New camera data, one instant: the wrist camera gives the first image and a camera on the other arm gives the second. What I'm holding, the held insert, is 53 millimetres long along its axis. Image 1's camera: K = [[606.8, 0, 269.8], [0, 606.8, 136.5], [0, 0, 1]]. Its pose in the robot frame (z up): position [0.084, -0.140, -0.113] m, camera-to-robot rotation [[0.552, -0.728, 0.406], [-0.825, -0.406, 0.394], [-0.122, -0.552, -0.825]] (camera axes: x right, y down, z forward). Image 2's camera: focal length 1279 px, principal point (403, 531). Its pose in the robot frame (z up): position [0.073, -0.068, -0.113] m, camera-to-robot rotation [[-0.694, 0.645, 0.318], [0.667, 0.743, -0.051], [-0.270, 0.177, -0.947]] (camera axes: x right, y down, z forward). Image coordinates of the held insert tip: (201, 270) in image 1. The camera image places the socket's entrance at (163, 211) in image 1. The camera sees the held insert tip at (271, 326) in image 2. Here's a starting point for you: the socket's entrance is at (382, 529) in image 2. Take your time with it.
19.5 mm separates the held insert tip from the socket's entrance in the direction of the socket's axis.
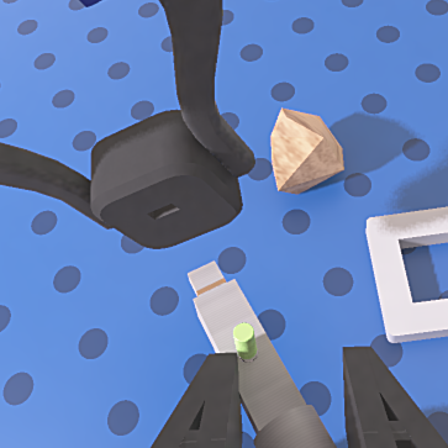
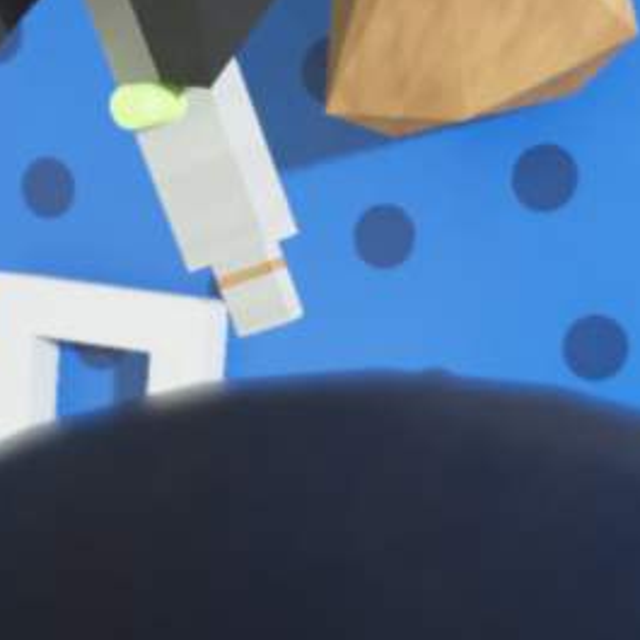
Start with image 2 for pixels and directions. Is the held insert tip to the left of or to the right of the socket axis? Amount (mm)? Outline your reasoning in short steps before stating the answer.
Tip at (271, 326), socket at (382, 529)
Gap along the axis ≈ 19.5 mm
Pushed straight in, it lands at (273, 542)
Its miss has a component of 108.9 px to the left
Scale that way ≈ 10.76 px/mm
Offset = 108.9 / 10.76 = 10.1 mm
Final answer: 10.1 mm left
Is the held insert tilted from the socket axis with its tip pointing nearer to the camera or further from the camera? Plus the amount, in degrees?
1 deg further
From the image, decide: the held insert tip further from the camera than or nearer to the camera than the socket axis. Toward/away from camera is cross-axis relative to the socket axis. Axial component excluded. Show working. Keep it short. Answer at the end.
Image 2: tip at (271, 326), socket at (382, 529)
Image 1: tip at (201, 270), socket at (163, 211)
Let g be the gap along the axis, d the offset away from image 2's camera, and s the offset to the right in image 2
s ≈ -10.1 mm
In image 2 it looks 17.8 mm out along the axis: 0.97 g + 0.23 d + 0.01 s = 17.8
In image 1 it looks 6.1 mm across the axis (right is positive): 0.53 d - 0.85 s = 6.1
Solving: g = 19.6 mm, d = -4.7 mm
Final answer: Nearer
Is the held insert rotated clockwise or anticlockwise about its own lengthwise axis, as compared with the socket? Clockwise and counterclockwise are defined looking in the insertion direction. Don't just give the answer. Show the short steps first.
Across its tip, its midline runs from (245, 334) to (297, 317)
Matched to the socket, that would run from (241, 336) to (300, 315)
So it's rolled about 23° clockwise
Final answer: Clockwise
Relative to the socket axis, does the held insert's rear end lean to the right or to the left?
Left
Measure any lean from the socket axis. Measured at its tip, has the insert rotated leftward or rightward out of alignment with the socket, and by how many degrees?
Rightward, 20°
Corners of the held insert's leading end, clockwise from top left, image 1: (187, 273), (214, 260), (216, 267), (189, 280)
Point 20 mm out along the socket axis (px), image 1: (170, 298)
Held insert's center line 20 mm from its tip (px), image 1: (249, 359)
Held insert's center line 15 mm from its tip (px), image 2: (208, 157)
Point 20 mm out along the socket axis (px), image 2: (384, 317)
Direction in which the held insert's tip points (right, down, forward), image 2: [0.33, 0.91, 0.25]
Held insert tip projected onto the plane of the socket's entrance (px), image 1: (191, 184)
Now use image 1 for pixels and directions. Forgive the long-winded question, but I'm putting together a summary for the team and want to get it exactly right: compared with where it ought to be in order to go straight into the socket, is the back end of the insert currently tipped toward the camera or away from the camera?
Toward
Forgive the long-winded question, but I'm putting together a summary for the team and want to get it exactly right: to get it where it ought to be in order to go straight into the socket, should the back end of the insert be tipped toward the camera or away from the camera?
Away
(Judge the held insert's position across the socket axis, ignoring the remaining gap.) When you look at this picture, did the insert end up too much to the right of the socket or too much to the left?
right
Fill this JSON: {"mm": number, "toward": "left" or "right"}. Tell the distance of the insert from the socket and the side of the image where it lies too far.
{"mm": 6.4, "toward": "right"}
